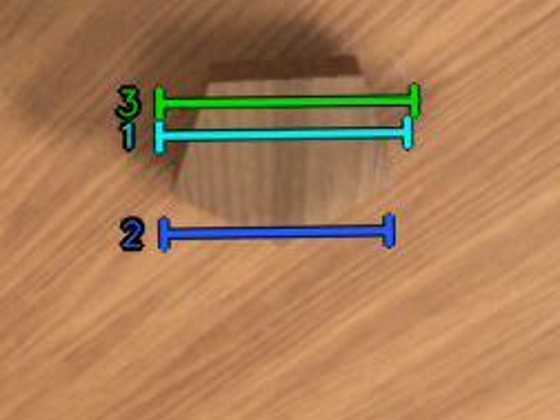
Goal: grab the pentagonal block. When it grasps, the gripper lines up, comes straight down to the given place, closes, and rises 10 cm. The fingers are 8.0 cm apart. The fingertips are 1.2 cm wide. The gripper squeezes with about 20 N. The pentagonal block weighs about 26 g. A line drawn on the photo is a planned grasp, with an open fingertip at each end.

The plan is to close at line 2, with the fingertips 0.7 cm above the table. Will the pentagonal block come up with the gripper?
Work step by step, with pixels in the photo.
Open fingertips: [164, 234] and [389, 230]
Way in: clear.
The fingers overlap it by 0.6 cm from their tips.
They meet a corner or a slope.
That's too steep for friction to hold.
Answer: No.
